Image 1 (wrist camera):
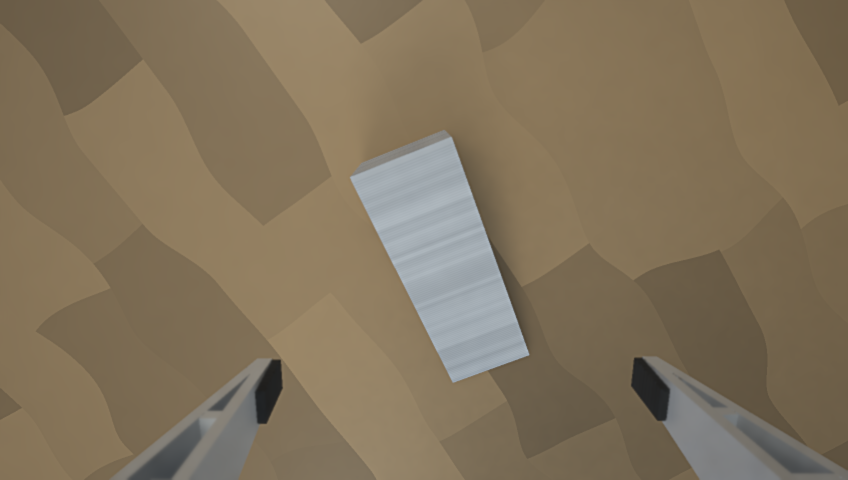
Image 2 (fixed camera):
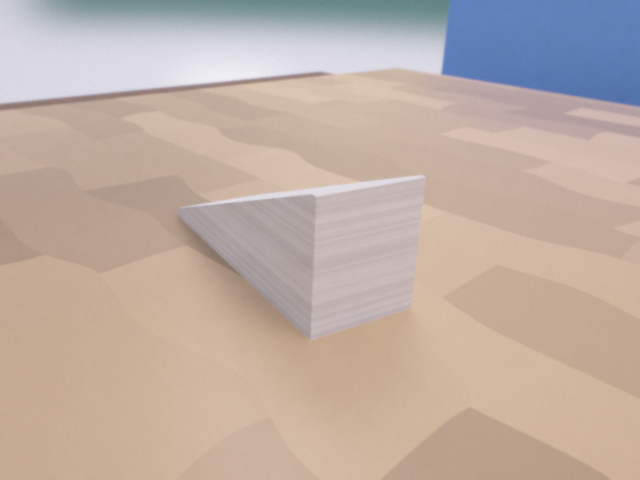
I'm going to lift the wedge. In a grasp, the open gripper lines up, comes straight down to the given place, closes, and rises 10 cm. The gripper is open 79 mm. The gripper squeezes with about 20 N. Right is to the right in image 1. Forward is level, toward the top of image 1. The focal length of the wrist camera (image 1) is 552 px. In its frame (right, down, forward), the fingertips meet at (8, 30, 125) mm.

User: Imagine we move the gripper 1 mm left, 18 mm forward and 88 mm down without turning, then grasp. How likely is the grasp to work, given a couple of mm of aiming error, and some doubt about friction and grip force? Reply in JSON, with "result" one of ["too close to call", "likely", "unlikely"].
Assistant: {"result": "likely"}
